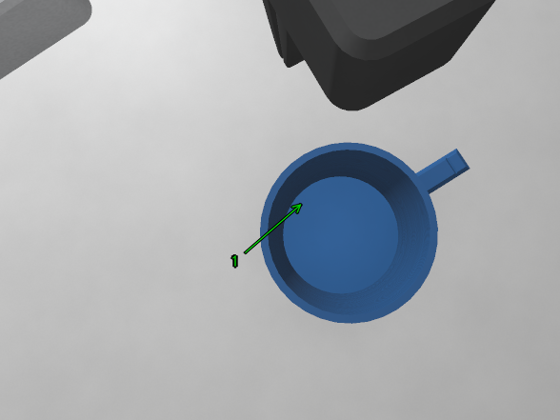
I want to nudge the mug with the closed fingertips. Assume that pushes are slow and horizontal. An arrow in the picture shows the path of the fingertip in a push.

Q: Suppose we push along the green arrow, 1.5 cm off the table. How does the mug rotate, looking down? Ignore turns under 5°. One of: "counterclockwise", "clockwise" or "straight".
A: clockwise
